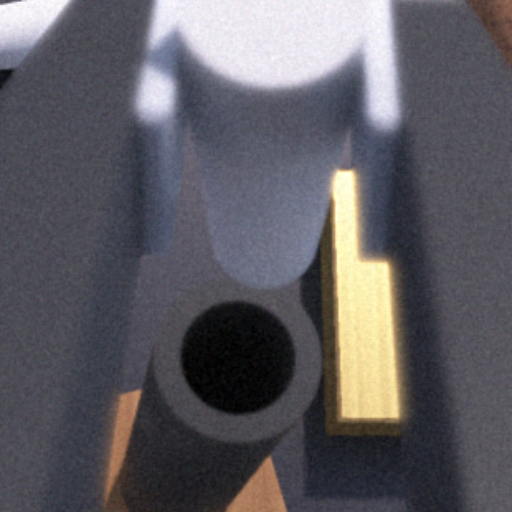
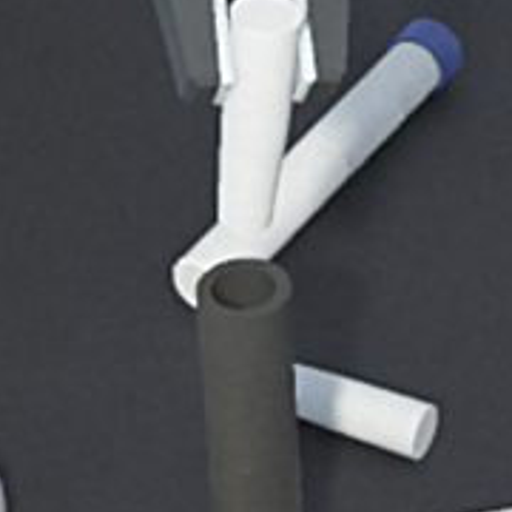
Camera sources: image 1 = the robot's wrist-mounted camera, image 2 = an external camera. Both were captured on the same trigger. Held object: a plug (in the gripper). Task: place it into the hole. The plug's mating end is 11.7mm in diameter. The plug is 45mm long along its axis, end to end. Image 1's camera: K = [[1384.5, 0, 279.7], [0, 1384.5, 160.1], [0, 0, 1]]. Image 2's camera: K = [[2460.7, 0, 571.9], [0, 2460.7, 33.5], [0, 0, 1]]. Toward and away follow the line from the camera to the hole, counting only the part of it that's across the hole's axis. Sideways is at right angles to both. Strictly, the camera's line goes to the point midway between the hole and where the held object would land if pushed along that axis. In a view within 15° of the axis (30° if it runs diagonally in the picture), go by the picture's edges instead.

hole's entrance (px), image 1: [238, 357]
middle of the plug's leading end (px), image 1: [264, 238]
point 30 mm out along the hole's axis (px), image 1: [281, 271]
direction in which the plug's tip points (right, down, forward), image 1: [-0.02, 0.39, 0.92]
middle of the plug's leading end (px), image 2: [245, 218]
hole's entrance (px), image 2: [243, 288]
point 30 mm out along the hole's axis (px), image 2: [235, 161]
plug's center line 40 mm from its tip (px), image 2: [264, 35]
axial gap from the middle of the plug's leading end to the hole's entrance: 21.4 mm
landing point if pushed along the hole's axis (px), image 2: [250, 307]
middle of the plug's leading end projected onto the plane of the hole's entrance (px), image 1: [236, 303]
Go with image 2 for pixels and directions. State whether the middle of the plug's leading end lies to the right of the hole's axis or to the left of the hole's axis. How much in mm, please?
right, 1.2 mm
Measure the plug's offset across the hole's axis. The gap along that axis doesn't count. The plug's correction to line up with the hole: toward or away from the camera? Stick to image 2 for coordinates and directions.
Away
